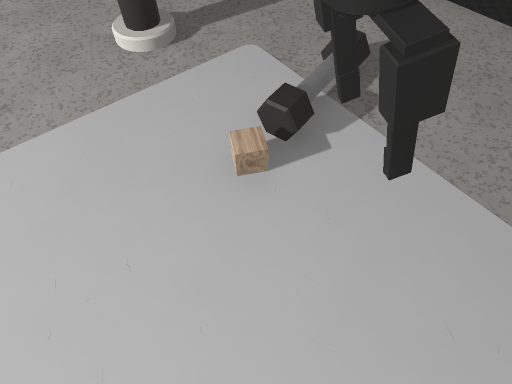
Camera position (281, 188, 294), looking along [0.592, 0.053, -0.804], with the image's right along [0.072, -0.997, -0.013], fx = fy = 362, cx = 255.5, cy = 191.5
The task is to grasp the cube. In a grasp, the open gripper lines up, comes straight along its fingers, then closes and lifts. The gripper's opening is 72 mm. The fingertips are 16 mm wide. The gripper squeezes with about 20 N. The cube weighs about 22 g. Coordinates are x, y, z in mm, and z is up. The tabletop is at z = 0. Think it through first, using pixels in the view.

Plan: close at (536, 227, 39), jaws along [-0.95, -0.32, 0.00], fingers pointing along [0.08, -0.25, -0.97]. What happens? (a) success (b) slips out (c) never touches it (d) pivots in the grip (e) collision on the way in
Open fingertips: (230, 113) and (246, 163)
Their height above the table: 39 mm
Way in: clear.
Between the pads: nothing. They close 3 mm short of it.
Answer: c
